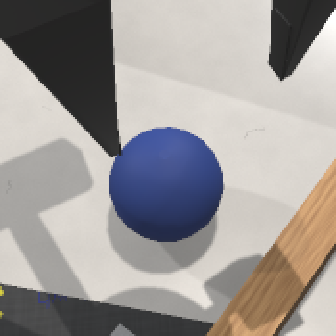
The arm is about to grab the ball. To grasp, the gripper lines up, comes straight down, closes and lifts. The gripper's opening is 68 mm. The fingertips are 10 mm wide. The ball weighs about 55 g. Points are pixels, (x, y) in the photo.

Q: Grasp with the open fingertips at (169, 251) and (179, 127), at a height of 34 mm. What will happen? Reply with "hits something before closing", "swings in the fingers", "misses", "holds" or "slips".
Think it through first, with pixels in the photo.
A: Way in: clear.
The fingers overlap it by 22 mm from their tips.
Width at the pads: 54 mm
Once gripped, the pads press on it about 10° from head-on.
Weight: about 55 g
Center of mass: (166, 184), 5 mm horizontally from the middle of where it's gripped
The pads can hold that.
Answer: holds
